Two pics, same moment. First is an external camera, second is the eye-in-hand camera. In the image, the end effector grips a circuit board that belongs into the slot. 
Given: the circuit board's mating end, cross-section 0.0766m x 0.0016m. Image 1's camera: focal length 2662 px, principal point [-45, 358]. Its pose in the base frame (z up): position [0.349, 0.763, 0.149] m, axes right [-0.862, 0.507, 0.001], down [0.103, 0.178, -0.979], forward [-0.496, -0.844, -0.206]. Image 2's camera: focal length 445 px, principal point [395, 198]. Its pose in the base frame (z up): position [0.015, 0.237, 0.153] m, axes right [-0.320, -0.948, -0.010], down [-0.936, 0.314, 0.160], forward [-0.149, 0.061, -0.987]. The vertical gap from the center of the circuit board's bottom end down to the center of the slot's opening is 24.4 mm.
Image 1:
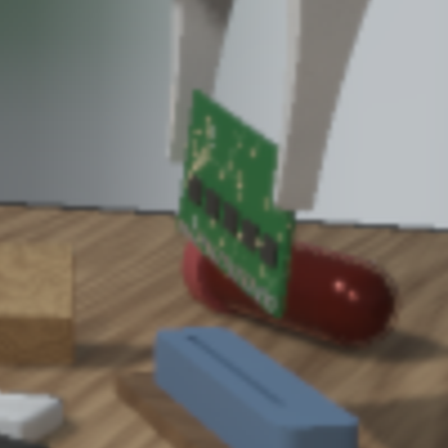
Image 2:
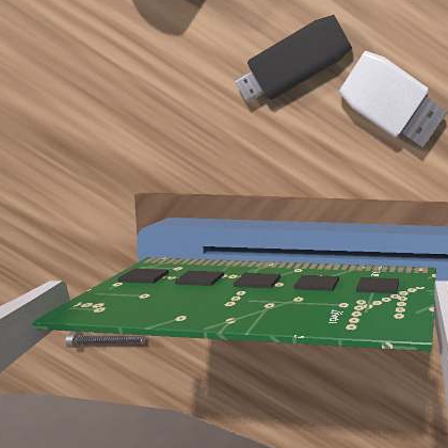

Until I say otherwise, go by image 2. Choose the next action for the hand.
Tilt the circuit board's tail end 6 deg to the right and 4 deg toward the top of the picture, pivoting on its leading end. Move the circuit board 6 mm to the right and 4 mm toward the bottom of the picture. Then guide it straight in.
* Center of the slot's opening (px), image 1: [233, 368]
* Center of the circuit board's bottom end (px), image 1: [226, 271]
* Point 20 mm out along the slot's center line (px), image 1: [235, 284]
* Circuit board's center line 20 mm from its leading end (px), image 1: [237, 186]
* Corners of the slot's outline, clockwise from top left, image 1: [186, 337], [196, 337], [286, 404], [275, 404]
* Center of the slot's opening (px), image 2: [326, 254]
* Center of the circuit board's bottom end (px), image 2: [286, 264]
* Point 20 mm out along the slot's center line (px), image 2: [314, 275]
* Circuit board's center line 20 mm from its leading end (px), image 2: [254, 300]
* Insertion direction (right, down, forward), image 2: [0.01, -0.16, 0.99]
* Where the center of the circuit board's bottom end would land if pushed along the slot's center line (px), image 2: [306, 240]
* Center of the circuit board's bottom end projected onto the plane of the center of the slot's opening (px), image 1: [224, 375]
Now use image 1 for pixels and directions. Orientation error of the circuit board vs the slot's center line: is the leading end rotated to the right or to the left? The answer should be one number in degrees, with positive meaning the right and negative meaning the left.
-6
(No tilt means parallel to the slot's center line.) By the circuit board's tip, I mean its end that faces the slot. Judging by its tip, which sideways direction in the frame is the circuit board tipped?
Left
